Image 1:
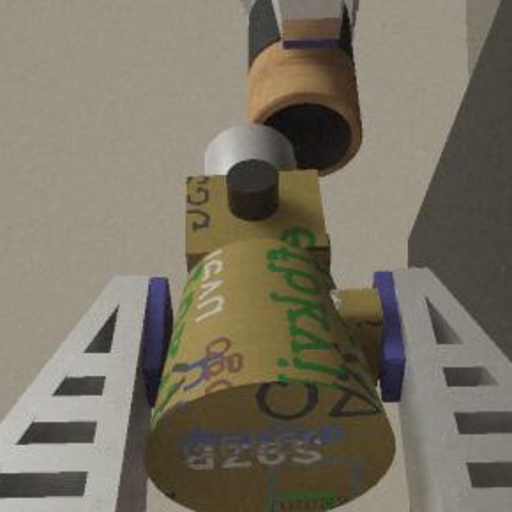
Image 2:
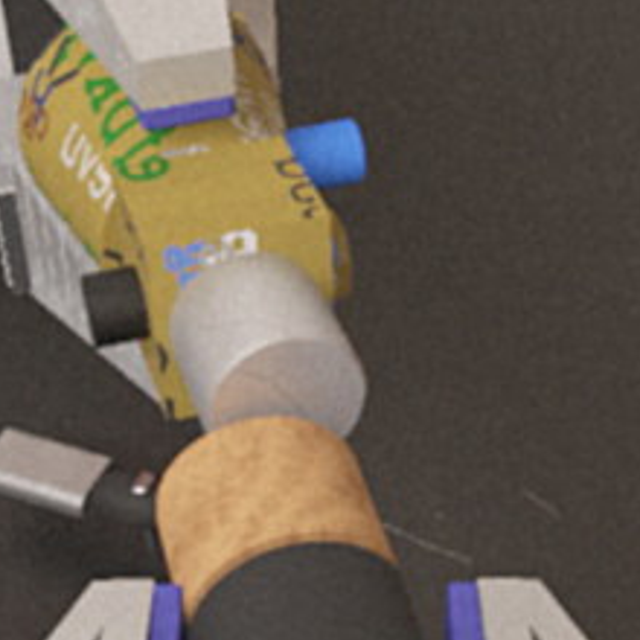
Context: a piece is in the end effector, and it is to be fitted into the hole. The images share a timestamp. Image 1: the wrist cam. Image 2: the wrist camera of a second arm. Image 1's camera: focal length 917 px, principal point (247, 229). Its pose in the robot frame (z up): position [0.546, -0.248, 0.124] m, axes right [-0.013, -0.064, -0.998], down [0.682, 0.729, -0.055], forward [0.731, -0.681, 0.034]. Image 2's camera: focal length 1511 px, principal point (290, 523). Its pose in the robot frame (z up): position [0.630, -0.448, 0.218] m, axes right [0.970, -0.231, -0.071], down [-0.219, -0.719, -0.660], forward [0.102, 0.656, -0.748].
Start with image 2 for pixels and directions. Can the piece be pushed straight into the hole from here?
No. Swing the piece's rear end 4 degrees to the right and 2 degrees toward the viewer, pivoting on its leading end. Move the piece 4.8 mm to the left and 8.1 mm away from the viewer. Then guide it straight in.
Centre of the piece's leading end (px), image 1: (249, 158)
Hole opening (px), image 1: (304, 139)
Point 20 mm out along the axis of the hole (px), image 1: (309, 232)
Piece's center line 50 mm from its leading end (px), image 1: (267, 421)
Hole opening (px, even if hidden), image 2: (257, 493)
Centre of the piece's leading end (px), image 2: (286, 406)
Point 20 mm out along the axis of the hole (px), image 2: (214, 357)
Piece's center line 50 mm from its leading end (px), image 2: (159, 142)
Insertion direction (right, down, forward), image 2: [0.23, 0.68, -0.70]
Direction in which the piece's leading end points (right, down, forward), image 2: [0.28, 0.63, -0.72]
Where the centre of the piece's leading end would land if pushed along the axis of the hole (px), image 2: (288, 411)
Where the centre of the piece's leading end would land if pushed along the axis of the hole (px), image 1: (249, 155)

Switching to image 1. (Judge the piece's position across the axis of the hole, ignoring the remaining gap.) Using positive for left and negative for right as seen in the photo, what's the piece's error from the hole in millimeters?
+8.9 mm

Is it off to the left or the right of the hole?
left

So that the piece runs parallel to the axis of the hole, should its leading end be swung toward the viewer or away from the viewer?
Toward

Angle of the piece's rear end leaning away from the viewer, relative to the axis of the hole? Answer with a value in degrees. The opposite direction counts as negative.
-3
